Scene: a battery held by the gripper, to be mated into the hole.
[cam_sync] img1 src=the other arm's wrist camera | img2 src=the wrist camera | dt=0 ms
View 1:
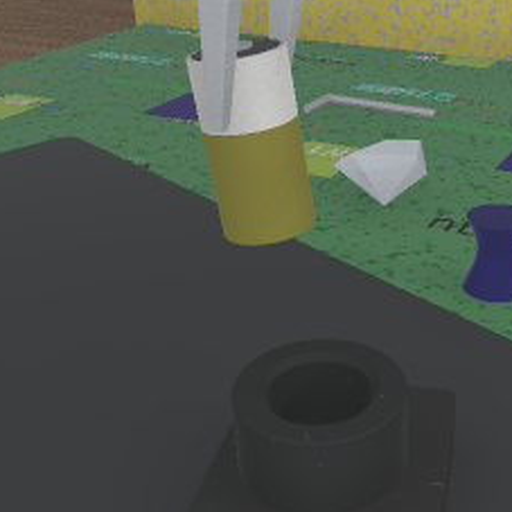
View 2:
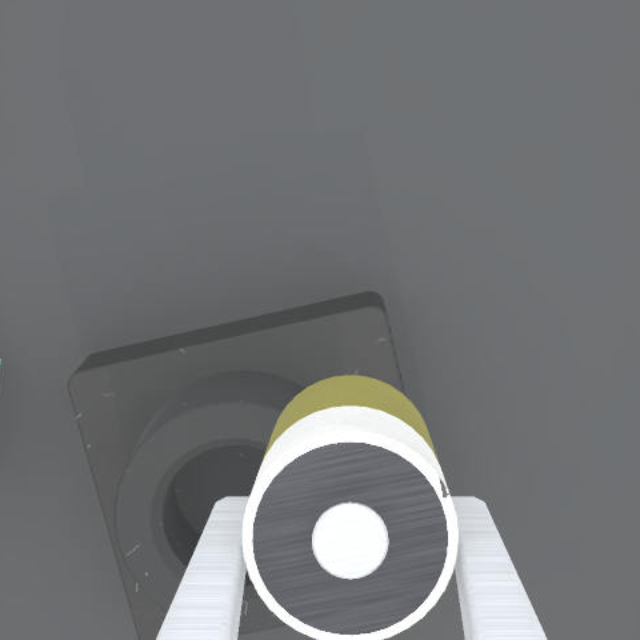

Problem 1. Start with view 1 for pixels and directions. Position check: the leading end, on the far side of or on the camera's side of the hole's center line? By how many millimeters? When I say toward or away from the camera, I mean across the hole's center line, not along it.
30.7 mm to the far side

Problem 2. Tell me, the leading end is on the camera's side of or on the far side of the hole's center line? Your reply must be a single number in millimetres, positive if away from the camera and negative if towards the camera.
30.7

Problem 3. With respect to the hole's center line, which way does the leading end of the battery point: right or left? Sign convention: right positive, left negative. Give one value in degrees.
6

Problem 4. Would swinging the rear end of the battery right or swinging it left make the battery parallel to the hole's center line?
Right

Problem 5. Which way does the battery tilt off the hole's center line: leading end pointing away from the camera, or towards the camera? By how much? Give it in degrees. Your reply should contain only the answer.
3° towards
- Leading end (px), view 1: [270, 226]
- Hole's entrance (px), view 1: [319, 385]
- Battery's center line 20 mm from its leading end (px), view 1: [257, 159]
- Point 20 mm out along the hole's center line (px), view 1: [316, 321]
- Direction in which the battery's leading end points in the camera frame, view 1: [0.13, 0.91, 0.39]
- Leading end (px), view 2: [350, 455]
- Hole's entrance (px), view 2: [236, 520]
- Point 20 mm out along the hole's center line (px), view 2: [226, 563]
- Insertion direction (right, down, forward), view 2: [0.00, -0.19, 0.98]
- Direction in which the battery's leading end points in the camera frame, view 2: [0.01, -0.07, 1.00]
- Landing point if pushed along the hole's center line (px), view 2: [349, 397]
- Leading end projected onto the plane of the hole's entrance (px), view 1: [277, 327]

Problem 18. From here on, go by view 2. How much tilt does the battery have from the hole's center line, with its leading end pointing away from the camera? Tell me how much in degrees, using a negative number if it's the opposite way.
7

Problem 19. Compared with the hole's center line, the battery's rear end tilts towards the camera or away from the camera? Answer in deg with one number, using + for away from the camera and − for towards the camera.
-7
